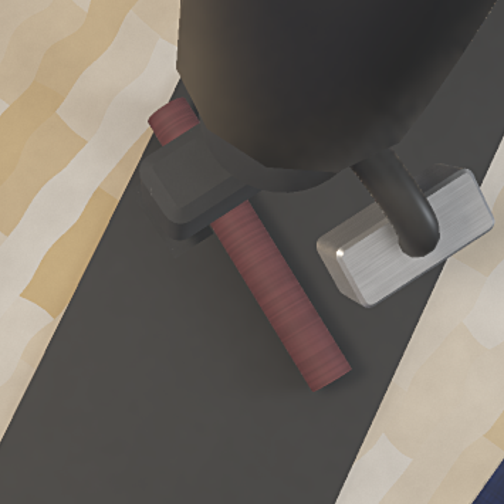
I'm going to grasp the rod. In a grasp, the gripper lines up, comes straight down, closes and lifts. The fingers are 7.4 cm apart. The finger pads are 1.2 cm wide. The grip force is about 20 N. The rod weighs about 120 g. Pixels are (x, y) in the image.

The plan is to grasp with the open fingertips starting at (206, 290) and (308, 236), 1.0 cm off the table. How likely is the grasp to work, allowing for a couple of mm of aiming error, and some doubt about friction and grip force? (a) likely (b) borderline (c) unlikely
a
